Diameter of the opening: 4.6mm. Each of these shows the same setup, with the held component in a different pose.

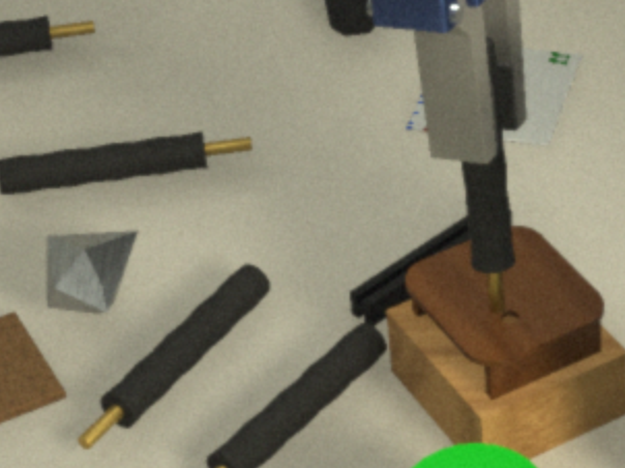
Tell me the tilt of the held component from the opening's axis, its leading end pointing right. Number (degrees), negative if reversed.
2.4
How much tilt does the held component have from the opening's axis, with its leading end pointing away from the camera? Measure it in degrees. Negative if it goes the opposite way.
-11.7
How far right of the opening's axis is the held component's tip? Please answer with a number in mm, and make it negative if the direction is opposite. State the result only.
-2.7
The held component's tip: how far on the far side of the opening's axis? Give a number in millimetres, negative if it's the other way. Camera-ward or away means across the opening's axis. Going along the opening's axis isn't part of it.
1.2

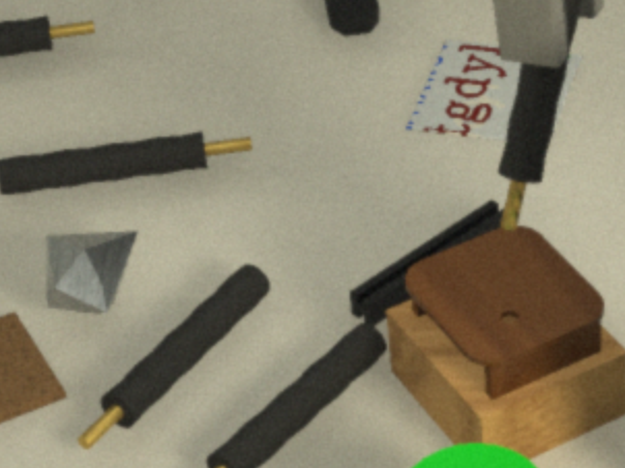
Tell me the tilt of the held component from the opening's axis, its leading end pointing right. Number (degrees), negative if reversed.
-14.2
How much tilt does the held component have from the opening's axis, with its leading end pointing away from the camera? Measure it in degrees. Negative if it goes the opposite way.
-21.0
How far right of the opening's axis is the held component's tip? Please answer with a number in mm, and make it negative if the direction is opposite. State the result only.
0.7
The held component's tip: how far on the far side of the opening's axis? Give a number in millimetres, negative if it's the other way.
-0.8

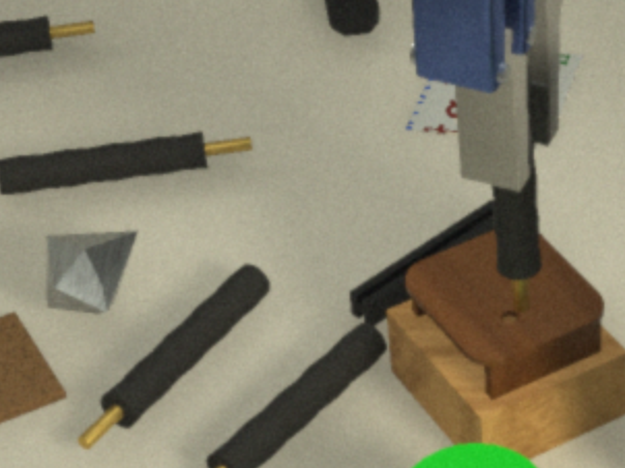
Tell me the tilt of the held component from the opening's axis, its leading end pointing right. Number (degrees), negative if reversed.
1.0
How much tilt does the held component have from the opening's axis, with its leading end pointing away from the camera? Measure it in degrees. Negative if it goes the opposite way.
-0.7
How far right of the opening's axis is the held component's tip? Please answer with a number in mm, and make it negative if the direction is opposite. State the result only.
3.2
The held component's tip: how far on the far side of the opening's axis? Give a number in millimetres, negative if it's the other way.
-3.5

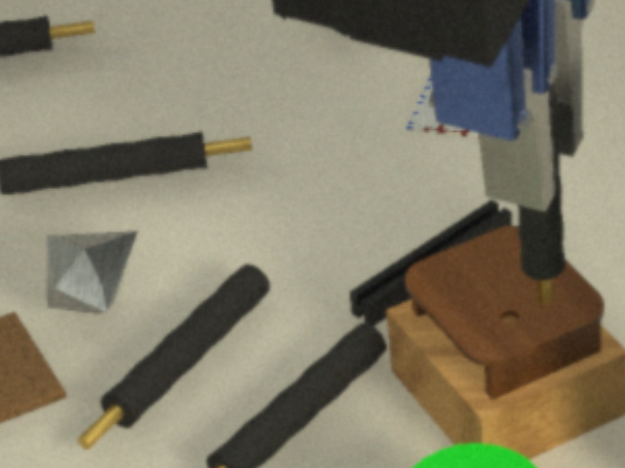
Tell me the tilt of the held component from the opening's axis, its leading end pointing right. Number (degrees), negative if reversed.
1.2
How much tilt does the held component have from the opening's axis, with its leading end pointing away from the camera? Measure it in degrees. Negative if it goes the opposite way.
8.5
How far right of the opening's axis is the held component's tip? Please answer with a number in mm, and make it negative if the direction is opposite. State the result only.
9.1
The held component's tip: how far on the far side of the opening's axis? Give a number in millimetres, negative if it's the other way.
-4.0

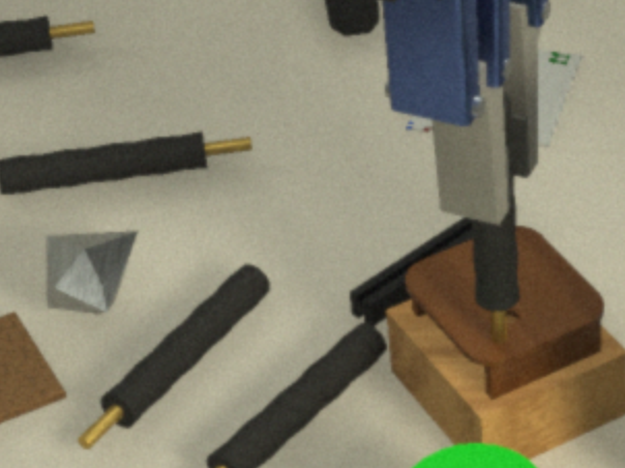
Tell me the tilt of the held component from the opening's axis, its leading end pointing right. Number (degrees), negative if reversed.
0.0
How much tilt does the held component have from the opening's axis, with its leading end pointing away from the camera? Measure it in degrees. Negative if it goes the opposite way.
0.0
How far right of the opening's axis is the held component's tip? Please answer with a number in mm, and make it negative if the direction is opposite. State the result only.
-2.7
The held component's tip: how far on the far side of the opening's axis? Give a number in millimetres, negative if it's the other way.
-8.6

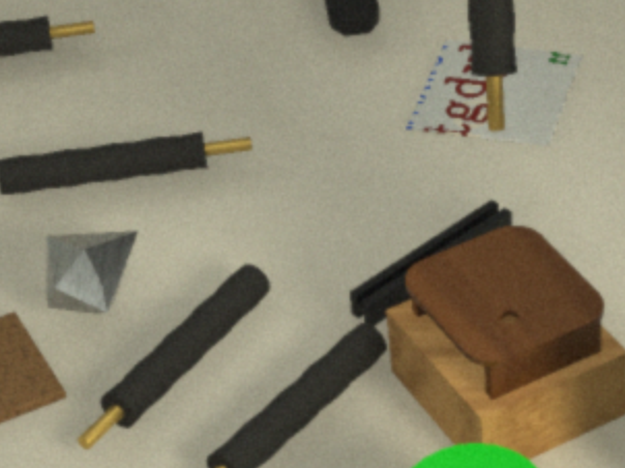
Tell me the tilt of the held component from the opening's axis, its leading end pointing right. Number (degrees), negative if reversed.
0.1
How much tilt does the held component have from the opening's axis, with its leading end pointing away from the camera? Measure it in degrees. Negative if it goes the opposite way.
-27.8
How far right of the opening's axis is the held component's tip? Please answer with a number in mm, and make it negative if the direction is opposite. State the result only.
-1.0
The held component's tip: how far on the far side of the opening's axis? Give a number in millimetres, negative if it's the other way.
-0.2

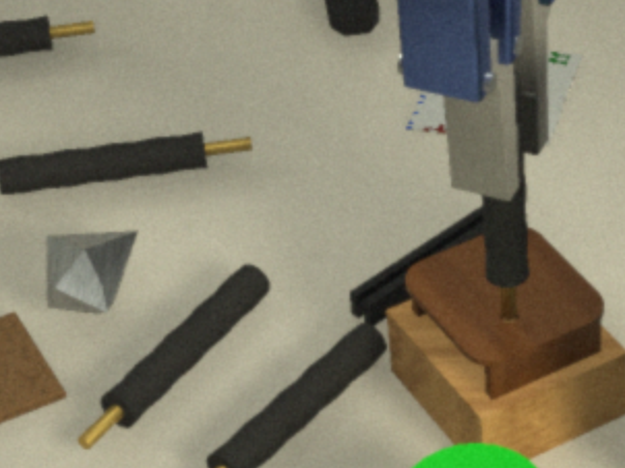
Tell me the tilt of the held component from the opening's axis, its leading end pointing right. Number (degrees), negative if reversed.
0.0
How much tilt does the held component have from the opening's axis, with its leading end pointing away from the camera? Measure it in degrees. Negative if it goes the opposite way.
0.0
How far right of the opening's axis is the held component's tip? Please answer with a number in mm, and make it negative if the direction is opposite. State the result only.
0.0
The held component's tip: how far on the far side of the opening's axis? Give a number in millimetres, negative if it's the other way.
0.0

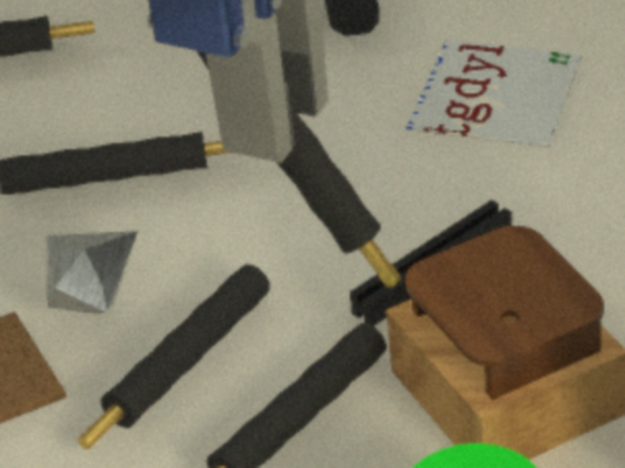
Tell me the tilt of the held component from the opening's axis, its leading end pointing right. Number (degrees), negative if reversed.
29.9
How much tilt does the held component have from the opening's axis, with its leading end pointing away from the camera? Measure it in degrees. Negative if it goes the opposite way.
-16.1
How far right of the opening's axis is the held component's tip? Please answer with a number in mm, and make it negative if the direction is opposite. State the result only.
-27.3
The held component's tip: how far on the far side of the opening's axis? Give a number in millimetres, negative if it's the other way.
-18.4
